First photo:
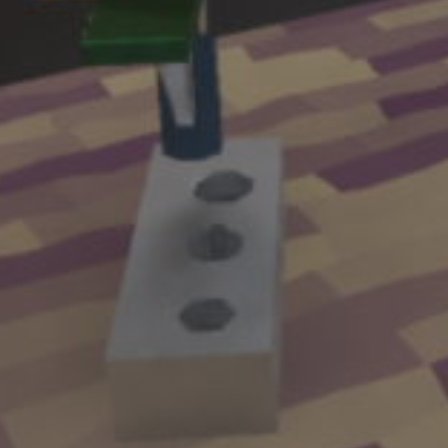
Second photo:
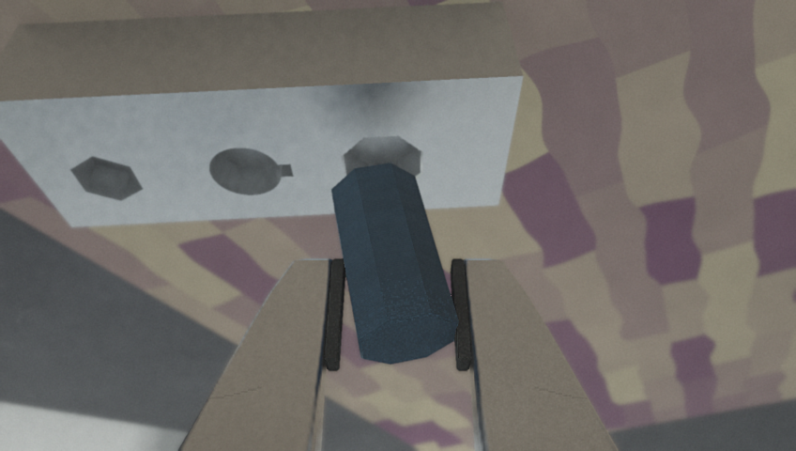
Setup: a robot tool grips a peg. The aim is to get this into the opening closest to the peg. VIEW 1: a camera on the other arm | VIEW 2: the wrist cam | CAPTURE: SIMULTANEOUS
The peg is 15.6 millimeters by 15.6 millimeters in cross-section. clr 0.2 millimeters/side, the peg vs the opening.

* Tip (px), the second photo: [373, 192]
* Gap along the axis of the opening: 12.8 mm
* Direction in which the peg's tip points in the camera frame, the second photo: [-0.20, -0.79, 0.58]
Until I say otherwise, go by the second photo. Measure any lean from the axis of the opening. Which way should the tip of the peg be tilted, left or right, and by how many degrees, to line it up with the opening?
Right, 9.0 degrees
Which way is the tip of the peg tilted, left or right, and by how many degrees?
Left, 9.0 degrees
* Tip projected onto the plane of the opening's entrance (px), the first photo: [198, 191]
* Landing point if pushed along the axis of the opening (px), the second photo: [372, 143]
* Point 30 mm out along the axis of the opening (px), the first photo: [213, 89]
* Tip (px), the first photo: [193, 150]
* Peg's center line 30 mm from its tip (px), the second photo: [408, 336]
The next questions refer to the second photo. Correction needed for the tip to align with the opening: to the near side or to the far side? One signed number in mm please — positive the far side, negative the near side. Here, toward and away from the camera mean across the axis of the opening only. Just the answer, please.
6.7
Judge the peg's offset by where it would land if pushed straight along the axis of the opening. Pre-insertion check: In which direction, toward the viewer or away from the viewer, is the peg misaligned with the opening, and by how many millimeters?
Toward the viewer, 6.7 mm
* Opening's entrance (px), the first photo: [223, 186]
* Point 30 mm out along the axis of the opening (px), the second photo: [388, 289]
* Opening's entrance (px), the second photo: [382, 165]
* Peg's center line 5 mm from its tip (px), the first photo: [192, 133]
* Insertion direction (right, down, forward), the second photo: [-0.05, -0.80, 0.60]
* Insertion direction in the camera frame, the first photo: [0.03, 0.90, 0.44]
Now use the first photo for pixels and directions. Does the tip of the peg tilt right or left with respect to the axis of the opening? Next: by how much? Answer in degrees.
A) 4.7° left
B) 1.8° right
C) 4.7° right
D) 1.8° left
D
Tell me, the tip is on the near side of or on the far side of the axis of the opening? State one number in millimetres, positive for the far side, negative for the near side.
-1.0
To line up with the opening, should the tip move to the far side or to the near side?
Far side
